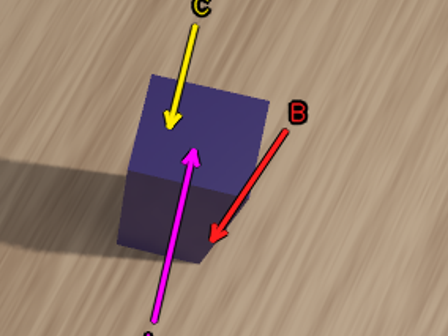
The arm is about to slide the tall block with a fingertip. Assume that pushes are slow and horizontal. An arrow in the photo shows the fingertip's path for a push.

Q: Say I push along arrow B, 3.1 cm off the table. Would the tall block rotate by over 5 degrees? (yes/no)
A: yes
